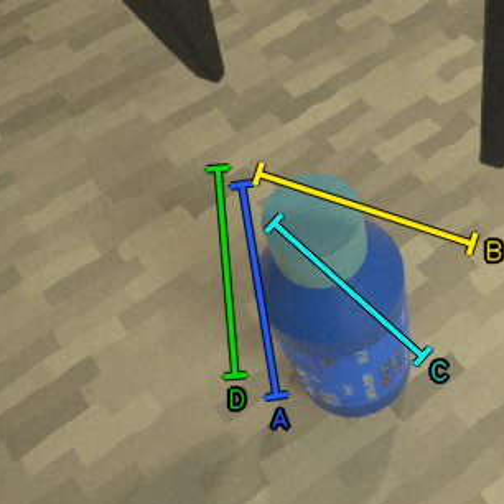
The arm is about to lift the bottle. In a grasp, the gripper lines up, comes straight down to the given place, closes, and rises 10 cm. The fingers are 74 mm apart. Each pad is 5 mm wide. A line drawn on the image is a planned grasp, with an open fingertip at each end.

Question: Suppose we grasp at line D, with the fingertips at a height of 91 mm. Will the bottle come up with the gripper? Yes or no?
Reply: No
